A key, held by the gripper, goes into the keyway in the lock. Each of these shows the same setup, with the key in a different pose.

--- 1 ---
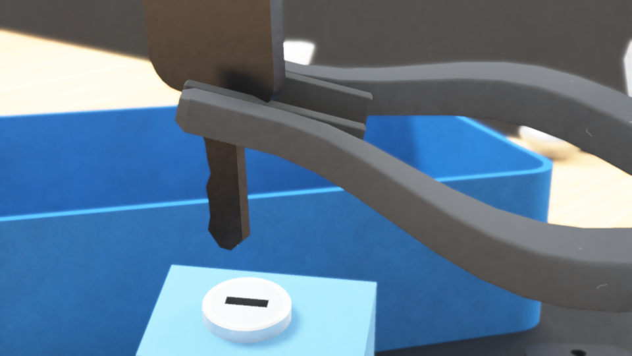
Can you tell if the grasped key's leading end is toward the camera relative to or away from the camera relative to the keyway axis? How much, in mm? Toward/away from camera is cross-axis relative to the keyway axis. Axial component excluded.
7.6 mm toward
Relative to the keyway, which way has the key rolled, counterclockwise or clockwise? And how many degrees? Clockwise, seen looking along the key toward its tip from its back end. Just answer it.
25 degrees clockwise
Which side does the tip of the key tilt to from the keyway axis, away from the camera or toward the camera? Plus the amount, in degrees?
3 degrees toward

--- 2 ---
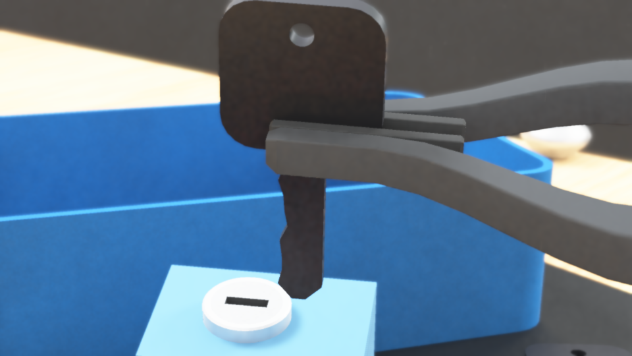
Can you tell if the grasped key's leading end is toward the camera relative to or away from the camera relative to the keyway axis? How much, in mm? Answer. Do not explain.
20.6 mm toward
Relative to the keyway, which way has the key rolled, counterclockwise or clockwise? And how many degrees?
0 degrees
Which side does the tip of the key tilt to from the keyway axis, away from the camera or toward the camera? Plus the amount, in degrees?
0 degrees

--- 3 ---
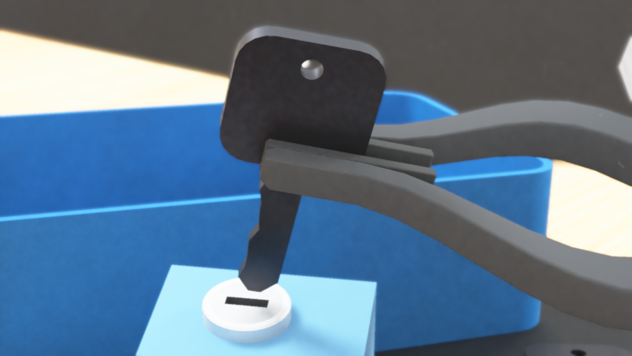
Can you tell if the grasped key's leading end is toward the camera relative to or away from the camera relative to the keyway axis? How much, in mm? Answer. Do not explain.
0.6 mm away
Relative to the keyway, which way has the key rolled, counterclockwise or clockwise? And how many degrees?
10 degrees counterclockwise
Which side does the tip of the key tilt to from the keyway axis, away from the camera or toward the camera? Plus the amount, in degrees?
5 degrees away

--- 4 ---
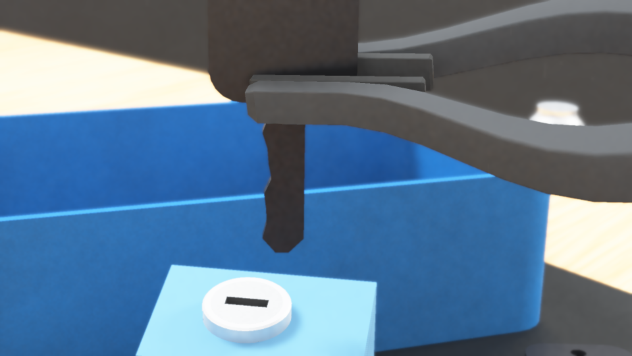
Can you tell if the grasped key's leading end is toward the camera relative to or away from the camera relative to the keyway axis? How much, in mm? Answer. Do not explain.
1.1 mm toward
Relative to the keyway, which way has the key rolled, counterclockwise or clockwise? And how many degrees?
9 degrees counterclockwise
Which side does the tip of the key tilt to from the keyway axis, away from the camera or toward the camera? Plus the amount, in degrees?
8 degrees toward

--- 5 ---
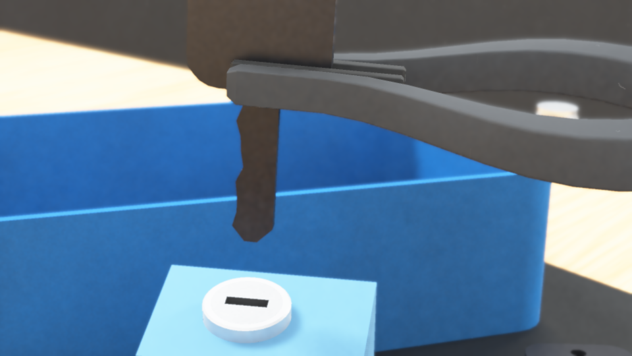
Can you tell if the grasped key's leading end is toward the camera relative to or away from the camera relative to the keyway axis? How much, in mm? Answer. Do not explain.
2.6 mm away
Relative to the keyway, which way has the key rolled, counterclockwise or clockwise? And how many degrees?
0 degrees
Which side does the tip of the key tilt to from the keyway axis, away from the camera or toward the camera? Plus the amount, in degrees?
9 degrees toward

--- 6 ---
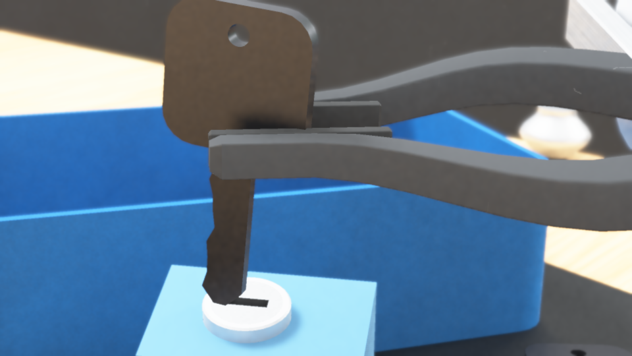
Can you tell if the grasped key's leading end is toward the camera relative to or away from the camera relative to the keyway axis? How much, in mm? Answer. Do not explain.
12.3 mm toward
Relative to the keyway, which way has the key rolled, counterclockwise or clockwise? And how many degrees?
11 degrees clockwise
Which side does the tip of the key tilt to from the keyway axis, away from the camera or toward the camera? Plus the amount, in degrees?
8 degrees toward

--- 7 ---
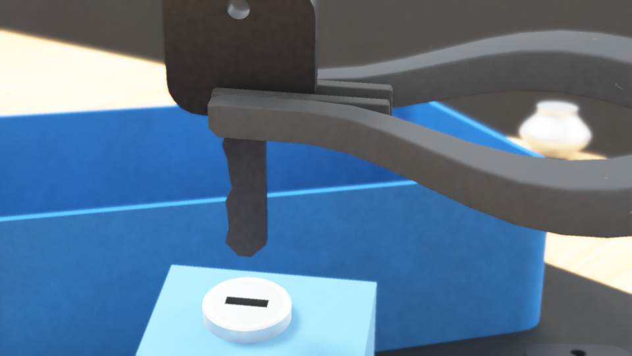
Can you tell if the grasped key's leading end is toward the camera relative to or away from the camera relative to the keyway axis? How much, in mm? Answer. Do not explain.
0.0 mm
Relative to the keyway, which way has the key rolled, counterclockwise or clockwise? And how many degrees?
0 degrees
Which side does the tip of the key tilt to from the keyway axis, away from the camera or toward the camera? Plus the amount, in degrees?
0 degrees

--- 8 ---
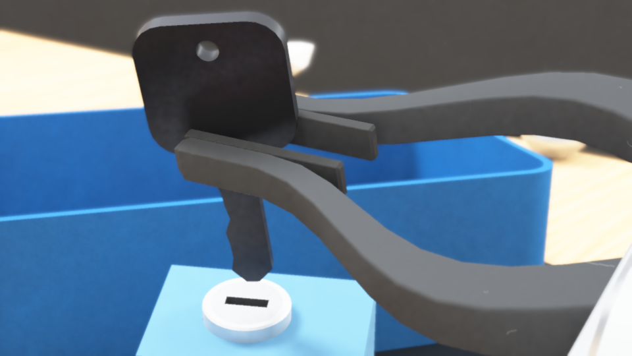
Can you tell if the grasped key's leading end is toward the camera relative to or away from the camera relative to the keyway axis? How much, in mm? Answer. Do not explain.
0.9 mm toward
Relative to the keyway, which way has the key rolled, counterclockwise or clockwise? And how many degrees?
1 degree counterclockwise
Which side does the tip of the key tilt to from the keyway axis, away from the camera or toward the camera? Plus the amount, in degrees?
4 degrees away
